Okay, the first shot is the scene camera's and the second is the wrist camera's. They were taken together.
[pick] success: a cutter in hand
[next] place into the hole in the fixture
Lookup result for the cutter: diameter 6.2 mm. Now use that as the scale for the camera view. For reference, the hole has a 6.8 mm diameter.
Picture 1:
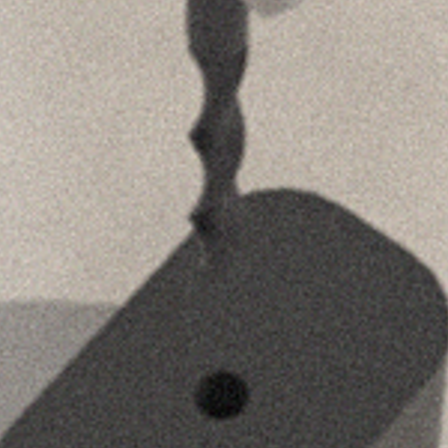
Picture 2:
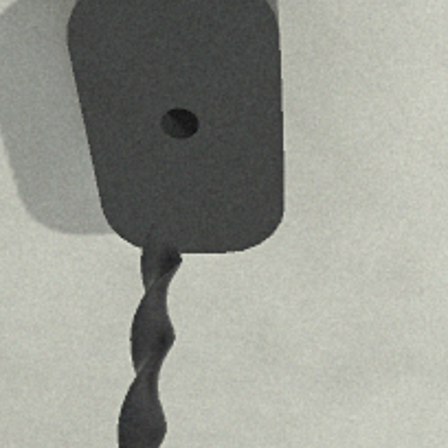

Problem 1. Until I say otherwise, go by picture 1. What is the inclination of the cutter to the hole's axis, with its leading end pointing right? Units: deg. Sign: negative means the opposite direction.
-1
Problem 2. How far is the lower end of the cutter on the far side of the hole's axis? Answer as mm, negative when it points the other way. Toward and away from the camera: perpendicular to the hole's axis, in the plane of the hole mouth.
0
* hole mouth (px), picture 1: (221,395)
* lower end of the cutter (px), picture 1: (214,259)
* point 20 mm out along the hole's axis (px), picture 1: (218,311)
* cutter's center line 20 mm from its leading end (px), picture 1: (216,158)
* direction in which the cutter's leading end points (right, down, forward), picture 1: [-0.02, 0.40, 0.92]
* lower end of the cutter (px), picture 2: (163,238)
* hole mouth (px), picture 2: (179,123)
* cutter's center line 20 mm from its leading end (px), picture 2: (153,335)
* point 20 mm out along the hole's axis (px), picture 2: (171,193)
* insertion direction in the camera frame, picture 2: [0.12, -0.78, 0.61]
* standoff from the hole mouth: 31 mm
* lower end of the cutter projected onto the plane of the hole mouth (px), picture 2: (178,123)
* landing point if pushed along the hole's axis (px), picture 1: (219,394)
